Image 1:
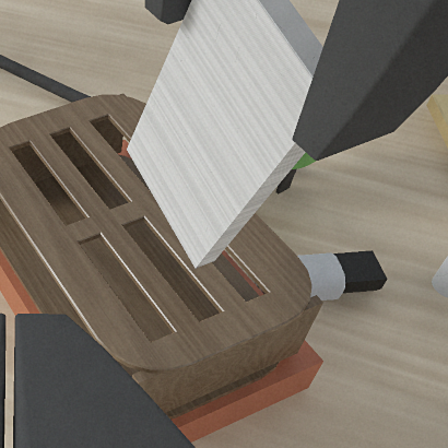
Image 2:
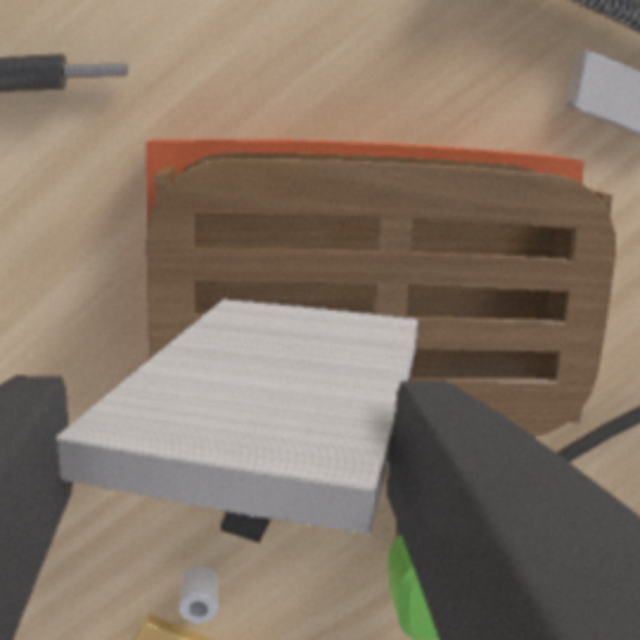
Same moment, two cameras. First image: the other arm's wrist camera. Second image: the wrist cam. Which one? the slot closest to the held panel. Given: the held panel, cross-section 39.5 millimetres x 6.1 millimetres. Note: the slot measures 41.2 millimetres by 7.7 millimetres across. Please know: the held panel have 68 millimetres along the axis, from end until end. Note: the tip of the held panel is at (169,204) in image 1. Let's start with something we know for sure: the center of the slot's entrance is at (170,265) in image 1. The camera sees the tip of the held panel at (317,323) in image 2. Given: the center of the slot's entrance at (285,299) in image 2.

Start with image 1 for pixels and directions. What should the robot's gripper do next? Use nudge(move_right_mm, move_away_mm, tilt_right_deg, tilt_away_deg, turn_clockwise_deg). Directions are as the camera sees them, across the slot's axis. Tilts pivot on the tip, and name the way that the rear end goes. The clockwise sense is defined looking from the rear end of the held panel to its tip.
nudge(3.7, -3.5, -12, 13, 0)
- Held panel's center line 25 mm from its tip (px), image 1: (201,150)
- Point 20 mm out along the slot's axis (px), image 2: (292,324)
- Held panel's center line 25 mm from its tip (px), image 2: (289,364)
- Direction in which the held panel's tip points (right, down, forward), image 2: [0.31, -0.35, 0.88]
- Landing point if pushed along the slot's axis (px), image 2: (308,298)
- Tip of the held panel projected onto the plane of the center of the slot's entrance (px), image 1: (159,254)
